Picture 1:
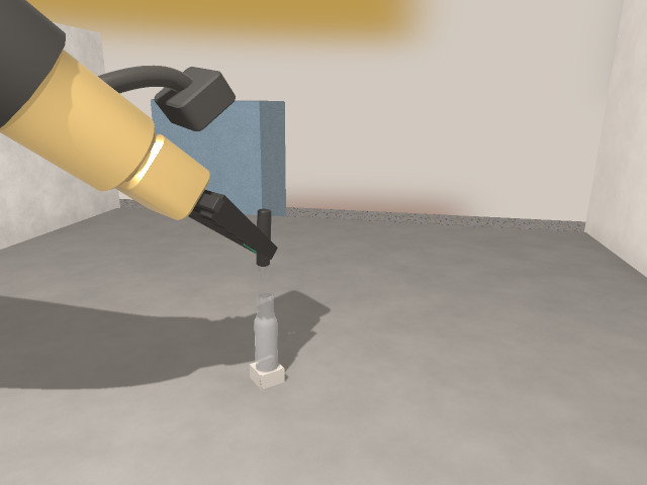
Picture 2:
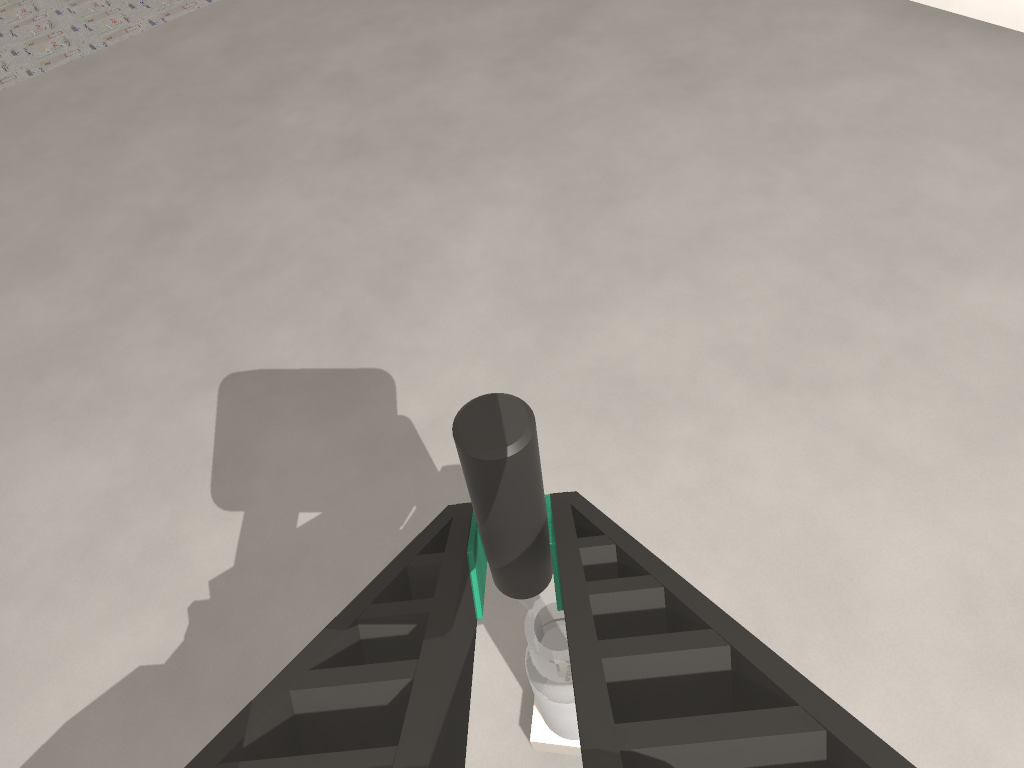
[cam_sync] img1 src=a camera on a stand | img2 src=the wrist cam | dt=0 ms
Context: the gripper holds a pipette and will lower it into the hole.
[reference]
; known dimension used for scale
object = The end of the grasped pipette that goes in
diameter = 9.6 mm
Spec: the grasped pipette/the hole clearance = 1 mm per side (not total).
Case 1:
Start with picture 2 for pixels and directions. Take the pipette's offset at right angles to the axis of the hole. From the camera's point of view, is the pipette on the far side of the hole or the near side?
The far side

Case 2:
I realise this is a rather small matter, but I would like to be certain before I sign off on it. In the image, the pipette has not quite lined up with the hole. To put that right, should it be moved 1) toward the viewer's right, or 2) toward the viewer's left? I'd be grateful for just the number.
1

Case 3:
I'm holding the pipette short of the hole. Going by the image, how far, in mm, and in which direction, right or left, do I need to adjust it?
5.4 mm, right

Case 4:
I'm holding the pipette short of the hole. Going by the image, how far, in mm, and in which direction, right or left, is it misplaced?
5.4 mm, left

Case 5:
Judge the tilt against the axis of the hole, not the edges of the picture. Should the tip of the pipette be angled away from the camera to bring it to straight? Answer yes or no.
yes

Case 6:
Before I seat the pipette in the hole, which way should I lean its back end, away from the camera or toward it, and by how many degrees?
Toward the camera, by 2 degrees.

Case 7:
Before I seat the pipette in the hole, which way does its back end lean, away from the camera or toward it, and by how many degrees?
Away from the camera, by 2 degrees.

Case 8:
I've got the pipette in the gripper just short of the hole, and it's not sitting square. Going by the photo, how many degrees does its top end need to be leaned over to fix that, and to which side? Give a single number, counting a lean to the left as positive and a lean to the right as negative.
2°

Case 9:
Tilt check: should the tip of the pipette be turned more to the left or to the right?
right
